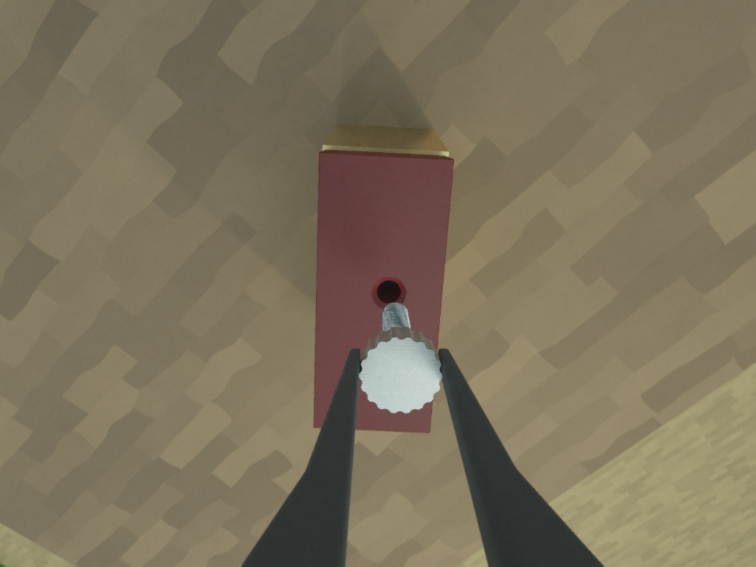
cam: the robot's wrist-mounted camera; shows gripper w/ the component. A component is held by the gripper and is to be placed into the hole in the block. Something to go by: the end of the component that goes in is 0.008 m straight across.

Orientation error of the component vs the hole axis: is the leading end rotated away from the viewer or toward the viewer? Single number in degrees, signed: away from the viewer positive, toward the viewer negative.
0

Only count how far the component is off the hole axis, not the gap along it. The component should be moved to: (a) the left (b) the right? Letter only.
a

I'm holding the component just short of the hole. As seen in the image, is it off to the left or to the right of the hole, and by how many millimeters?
To the right, 1.5 mm

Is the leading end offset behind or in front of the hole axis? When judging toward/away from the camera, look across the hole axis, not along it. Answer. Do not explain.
In front

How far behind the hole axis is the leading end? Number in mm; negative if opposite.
-2.2

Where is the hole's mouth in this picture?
(388, 293)

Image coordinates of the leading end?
(395, 313)

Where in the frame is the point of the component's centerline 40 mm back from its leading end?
(400, 369)

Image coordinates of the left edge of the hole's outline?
(376, 294)

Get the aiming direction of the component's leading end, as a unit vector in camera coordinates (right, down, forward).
[0.00, -0.28, 0.96]

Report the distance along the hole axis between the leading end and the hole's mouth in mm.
29.0 mm

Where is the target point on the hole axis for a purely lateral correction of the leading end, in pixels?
(390, 321)

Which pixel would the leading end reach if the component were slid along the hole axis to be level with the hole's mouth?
(392, 287)
